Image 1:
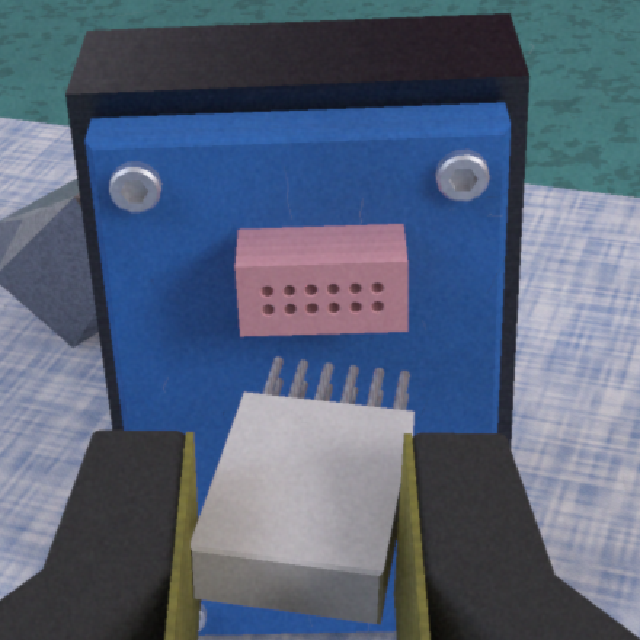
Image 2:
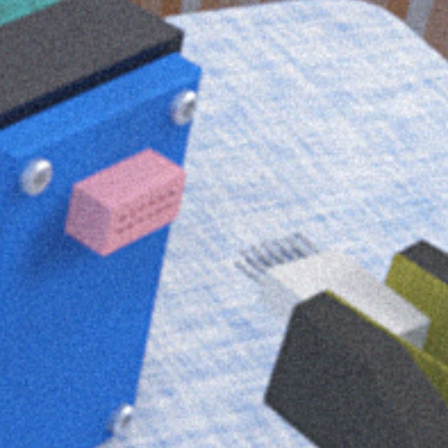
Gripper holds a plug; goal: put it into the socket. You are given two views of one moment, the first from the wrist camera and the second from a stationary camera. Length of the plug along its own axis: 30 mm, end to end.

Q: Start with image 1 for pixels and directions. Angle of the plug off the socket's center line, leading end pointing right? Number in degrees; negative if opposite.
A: 10

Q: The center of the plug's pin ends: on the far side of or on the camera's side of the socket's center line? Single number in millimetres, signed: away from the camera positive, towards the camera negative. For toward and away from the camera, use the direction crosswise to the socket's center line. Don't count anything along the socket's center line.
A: -5.6

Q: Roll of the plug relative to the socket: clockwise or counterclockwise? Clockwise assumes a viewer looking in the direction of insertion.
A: clockwise

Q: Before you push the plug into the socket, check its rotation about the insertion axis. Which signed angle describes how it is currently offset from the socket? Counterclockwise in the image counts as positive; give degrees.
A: -3°
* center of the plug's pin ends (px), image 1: [341, 378]
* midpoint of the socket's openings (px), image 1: [322, 299]
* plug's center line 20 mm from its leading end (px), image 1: [305, 508]
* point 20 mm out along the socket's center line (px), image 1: [323, 401]
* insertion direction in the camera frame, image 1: [0.03, -0.55, 0.83]
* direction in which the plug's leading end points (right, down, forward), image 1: [0.20, -0.55, 0.81]
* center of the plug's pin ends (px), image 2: [266, 248]
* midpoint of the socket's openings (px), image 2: [145, 213]
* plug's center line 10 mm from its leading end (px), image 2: [306, 280]
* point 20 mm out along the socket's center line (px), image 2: [235, 268]
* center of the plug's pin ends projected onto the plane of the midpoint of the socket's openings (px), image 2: [158, 182]
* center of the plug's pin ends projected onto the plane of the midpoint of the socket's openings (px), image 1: [337, 257]

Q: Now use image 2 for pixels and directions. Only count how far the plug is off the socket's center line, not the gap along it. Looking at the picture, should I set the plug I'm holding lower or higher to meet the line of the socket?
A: lower

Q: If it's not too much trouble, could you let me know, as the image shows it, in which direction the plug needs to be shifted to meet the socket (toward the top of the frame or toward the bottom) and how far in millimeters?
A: Toward the bottom of the frame, 5.5 mm
